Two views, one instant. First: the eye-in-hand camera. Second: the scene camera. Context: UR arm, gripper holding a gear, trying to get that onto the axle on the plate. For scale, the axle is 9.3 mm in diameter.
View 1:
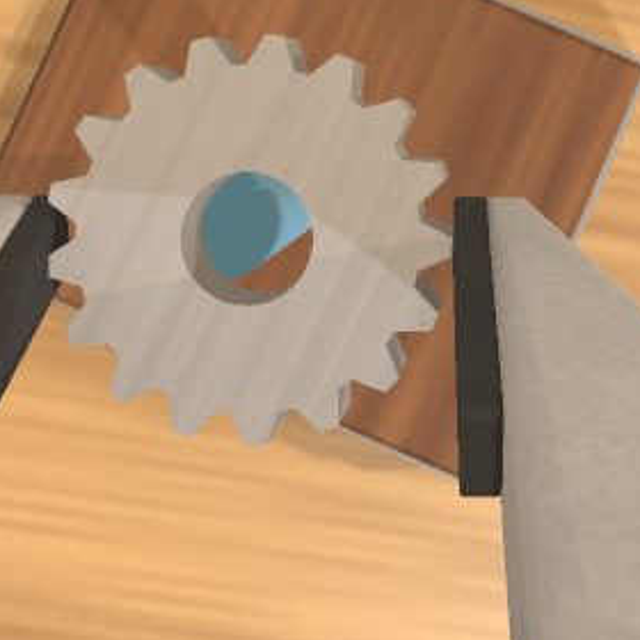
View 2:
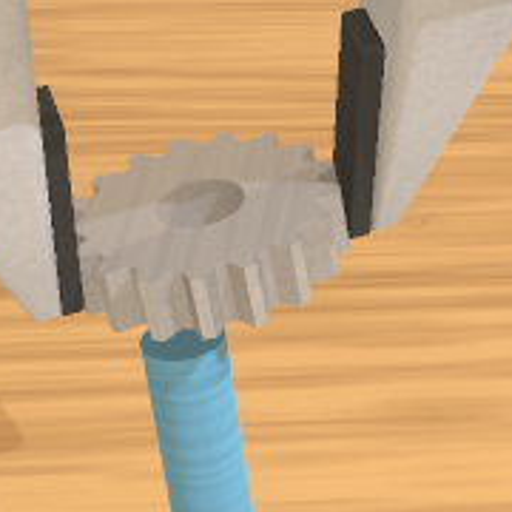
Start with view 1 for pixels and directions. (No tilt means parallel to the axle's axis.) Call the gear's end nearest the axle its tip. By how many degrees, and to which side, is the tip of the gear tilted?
3° to the right
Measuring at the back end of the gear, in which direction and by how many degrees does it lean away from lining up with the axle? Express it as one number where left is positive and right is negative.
+3°
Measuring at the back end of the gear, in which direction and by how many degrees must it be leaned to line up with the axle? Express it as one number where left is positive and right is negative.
-3°
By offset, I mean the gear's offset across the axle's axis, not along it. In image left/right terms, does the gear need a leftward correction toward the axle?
Yes
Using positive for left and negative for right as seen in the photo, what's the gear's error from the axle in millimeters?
-5 mm
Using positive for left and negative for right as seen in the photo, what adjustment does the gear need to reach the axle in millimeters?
+5 mm
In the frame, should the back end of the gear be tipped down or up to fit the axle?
up
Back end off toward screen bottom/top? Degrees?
Toward screen bottom, 2°
